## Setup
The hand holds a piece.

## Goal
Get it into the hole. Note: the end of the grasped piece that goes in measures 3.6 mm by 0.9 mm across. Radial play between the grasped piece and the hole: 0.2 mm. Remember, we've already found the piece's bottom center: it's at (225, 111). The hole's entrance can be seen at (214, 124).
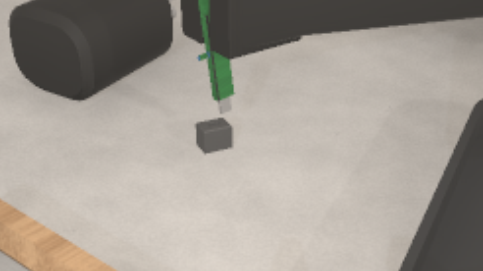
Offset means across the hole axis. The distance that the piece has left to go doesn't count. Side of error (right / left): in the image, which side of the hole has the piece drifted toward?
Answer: Right

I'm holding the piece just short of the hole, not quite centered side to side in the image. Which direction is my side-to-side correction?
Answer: Leftward.

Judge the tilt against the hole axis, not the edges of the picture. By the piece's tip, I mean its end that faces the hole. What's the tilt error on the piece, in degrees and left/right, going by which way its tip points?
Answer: 7.0° right

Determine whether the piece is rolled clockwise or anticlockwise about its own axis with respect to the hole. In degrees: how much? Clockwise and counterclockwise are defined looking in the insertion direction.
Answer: Can't tell exactly from this view: somewhere between 33.0 degrees clockwise and 38.0 degrees anticlockwise. A closer look or another angle would help.

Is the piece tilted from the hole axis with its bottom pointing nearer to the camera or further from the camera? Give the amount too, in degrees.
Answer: 0.5 degrees nearer

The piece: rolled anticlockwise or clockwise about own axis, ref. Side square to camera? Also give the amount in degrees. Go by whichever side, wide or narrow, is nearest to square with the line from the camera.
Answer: Hard to tell from this view: probably between 2.0 degrees clockwise and 69.0 degrees anticlockwise. I'd look again from closer, or from another side.

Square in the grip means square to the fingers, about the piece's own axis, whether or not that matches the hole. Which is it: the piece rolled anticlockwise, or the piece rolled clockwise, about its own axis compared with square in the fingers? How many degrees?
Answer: Unclear from this view: somewhere between 40.0 degrees clockwise and 31.0 degrees anticlockwise. I'd look again from closer, or from another side.

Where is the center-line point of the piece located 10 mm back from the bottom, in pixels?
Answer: (221, 77)

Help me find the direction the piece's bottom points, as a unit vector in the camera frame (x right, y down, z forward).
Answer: [0.08, 0.73, 0.68]

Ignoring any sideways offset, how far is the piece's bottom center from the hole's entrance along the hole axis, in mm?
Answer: 3.3 mm

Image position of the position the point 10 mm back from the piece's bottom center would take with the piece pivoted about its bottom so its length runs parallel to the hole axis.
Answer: (225, 77)

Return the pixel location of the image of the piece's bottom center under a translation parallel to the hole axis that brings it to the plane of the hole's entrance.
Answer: (225, 122)
